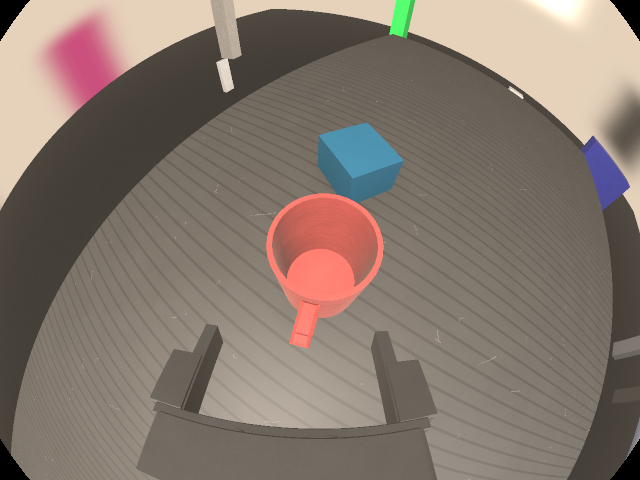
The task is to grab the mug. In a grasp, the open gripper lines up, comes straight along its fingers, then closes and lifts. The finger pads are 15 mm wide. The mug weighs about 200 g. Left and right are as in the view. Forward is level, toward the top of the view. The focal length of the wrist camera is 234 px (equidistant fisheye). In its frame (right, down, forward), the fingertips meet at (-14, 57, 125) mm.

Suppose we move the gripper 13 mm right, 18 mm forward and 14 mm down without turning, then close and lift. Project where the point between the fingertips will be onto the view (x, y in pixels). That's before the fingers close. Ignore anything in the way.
(318, 313)

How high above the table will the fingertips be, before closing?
70 mm

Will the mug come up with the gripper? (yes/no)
yes

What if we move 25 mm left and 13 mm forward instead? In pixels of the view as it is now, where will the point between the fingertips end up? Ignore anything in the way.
(253, 315)

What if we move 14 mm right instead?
(319, 340)

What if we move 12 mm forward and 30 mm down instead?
(298, 324)

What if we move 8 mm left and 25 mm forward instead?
(282, 298)
